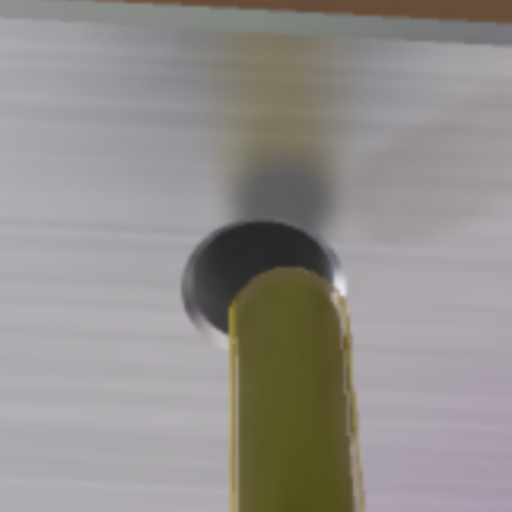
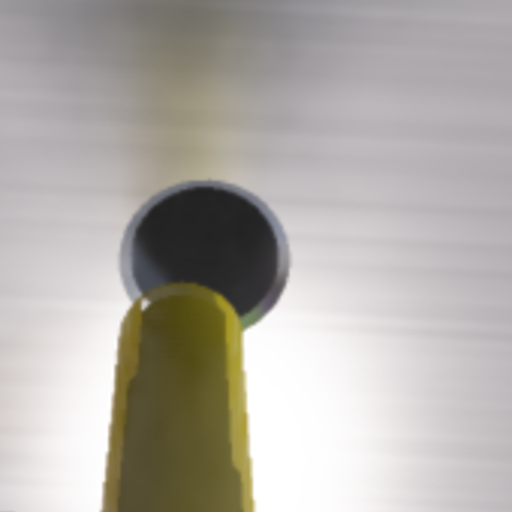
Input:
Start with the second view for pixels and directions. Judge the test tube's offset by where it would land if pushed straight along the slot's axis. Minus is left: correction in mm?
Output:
2.0 mm

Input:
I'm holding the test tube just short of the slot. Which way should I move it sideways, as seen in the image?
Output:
Right.

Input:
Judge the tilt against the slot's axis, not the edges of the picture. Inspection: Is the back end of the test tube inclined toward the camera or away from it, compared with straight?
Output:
The back end is inclined 2.8° toward the camera.

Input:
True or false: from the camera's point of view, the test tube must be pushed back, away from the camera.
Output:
False
